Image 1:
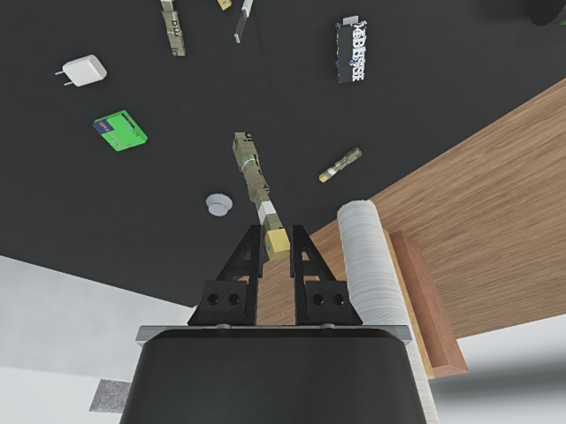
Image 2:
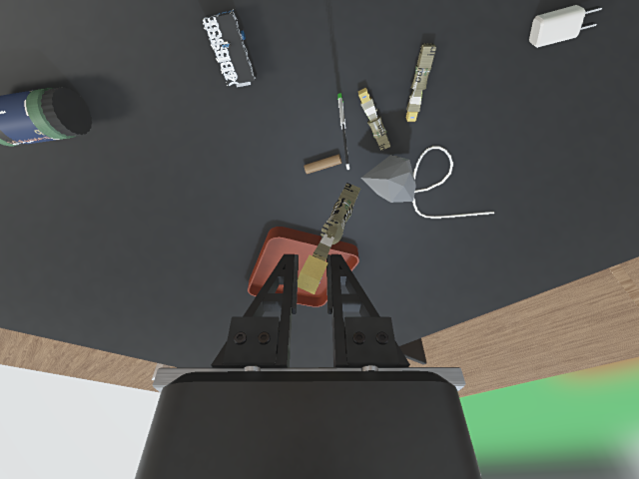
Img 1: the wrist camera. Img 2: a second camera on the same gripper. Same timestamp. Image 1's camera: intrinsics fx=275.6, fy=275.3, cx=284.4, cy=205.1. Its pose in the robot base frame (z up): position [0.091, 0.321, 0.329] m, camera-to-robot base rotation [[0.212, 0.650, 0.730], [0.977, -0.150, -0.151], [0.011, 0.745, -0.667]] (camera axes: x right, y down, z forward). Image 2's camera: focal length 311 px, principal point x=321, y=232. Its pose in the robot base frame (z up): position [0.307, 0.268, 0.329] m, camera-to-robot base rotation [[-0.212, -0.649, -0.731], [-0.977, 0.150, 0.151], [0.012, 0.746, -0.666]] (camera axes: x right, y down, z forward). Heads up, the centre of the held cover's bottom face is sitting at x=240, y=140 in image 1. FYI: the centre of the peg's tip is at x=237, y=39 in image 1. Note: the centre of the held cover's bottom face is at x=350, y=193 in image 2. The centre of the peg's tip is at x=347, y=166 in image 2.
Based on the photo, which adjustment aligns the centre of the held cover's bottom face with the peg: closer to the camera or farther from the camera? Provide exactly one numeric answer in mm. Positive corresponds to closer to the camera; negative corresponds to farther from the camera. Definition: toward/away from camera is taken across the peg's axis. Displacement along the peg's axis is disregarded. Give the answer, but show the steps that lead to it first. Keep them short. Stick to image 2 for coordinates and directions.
Image 2: leading end at x=350, y=193, peg at x=347, y=166
Image 1: leading end at x=240, y=140, peg at x=237, y=39
Let g be the gap along the axis, d the offset away from image 2's camera, and s the offset to the right in image 2
s ≈ -0.3 mm
In image 2 it looks 15.8 mm out along the axis: 0.6 g + 0.8 d = 15.8
In image 1 it looks 49.0 mm out along the axis: 0.32 g - 0.79 d + 0.53 s = 49.0
Solving: g = 71.0 mm, d = -33.5 mm
Answer: -33.5
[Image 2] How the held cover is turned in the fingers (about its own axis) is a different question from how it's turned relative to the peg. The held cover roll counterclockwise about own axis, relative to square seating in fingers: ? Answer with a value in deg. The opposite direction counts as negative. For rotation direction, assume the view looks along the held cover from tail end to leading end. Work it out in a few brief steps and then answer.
Across its leading end, its midline runs from x=343, y=190 to x=357, y=196
Square in the fingers, that would run from x=343, y=192 to x=357, y=194
So it's rolled about 15° clockwise
Answer: -15
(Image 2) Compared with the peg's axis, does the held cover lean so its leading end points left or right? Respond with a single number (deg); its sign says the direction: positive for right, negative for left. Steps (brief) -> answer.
Leading end at x=350, y=193
50 mm back along its center line: x=326, y=243
If it were straight, that would be at x=358, y=260
The difference has a component of 28.7 px left
At about 2.07 px/mm, that's 28.7 / 2.07 = 13.9 mm
Its tail end leans asin(13.9 / 50) = 16° that way, so its leading end points right
Answer: 16
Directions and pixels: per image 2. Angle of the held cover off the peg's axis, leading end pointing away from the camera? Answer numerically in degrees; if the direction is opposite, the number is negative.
14
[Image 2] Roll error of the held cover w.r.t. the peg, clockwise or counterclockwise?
clockwise
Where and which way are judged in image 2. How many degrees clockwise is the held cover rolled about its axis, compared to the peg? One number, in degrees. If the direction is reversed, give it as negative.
27
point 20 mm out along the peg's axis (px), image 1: x=233, y=49
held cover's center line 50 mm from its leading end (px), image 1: x=264, y=207
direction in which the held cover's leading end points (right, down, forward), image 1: [-0.32, -0.82, 0.48]
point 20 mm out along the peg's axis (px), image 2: x=349, y=182
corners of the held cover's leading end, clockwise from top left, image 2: x=346, y=182, x=361, y=188, x=354, y=204, x=340, y=198
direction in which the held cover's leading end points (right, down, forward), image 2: [0.30, -0.57, 0.76]
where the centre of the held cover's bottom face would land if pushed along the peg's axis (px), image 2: x=343, y=130
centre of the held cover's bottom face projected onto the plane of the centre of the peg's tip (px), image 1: x=249, y=86
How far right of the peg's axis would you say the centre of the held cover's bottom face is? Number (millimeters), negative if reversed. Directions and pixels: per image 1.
15.8
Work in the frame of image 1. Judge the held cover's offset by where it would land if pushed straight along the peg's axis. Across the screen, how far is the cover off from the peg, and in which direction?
15.8 mm to the right
